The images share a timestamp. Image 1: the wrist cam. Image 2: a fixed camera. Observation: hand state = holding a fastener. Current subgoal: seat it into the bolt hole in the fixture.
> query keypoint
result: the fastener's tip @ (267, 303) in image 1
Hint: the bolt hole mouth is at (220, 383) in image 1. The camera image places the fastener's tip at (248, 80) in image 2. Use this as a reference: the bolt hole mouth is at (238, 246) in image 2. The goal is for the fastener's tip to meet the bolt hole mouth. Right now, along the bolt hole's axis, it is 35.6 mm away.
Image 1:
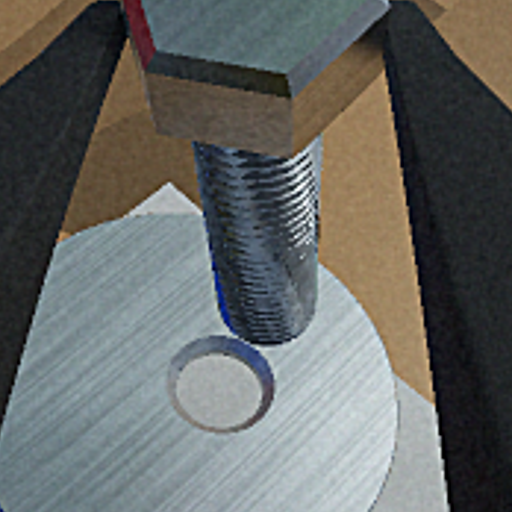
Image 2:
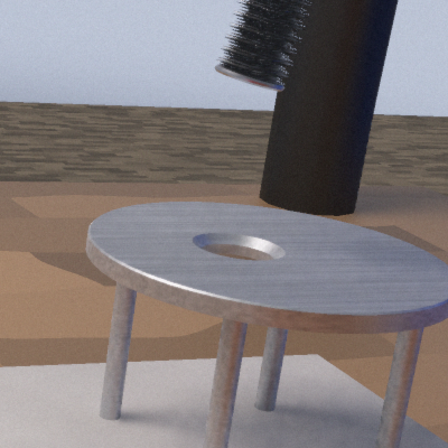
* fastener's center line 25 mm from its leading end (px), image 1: (263, 234)
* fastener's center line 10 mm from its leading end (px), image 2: (264, 35)
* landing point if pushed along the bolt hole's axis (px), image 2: (223, 240)
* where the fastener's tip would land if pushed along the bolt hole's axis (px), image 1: (242, 394)
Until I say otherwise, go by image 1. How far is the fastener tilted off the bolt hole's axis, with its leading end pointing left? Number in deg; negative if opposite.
-7.3
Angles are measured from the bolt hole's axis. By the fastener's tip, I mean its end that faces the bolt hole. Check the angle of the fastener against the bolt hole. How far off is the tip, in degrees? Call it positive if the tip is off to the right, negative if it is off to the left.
+7.3°
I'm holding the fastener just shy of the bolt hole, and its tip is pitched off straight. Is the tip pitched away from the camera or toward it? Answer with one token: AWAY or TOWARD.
AWAY
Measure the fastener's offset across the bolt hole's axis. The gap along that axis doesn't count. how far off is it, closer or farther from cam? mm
closer, 1.2 mm
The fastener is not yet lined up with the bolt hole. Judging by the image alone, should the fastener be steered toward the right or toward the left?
Toward the left
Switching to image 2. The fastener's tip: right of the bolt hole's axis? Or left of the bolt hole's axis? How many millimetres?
3.4 mm left
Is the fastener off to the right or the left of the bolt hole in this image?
The left
